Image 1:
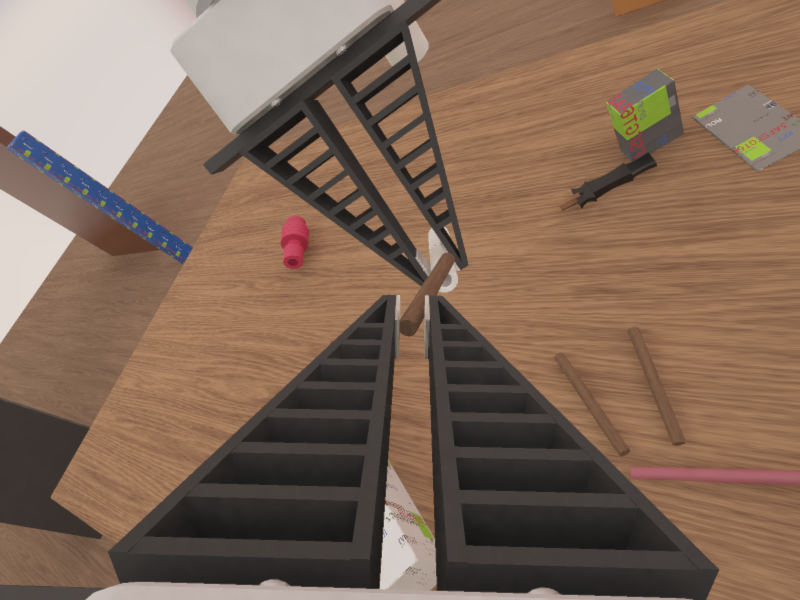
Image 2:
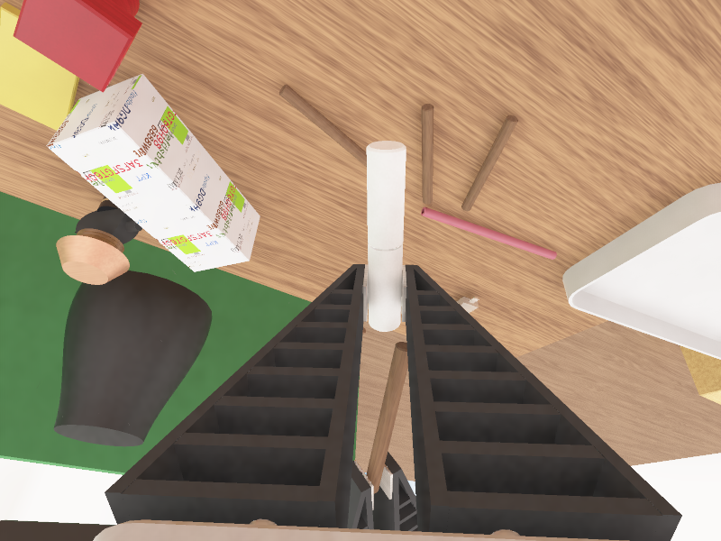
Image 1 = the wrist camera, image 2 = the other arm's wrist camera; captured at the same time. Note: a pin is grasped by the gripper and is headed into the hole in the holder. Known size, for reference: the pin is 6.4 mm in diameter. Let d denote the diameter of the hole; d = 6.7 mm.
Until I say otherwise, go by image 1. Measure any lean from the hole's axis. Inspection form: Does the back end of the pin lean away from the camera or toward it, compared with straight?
The back end leans 4.9° toward the camera.
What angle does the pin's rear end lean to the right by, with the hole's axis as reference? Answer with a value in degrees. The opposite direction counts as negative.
-13.3
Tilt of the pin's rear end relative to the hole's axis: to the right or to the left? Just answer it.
Left
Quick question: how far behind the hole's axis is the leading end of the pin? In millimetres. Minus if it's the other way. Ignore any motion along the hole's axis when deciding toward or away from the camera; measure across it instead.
-11.5
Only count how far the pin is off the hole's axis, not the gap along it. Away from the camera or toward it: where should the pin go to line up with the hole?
Away from it
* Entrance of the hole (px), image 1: (444, 280)
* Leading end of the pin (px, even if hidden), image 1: (447, 259)
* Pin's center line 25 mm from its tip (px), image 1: (436, 278)
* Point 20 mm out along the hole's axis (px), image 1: (447, 299)
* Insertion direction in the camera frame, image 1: [0.03, -0.43, 0.90]
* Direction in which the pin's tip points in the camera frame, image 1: [0.27, -0.38, 0.88]
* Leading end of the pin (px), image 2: (404, 345)
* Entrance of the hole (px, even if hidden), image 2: (384, 322)
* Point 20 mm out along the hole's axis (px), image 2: (384, 362)
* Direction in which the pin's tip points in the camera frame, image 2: [0.16, -0.92, -0.35]
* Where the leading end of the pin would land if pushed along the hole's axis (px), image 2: (404, 338)
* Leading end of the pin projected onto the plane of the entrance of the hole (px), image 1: (447, 256)
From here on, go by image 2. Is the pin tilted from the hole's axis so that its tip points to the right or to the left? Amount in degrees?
9.8° right
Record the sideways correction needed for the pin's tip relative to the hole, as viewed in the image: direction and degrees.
Left, 9.8°
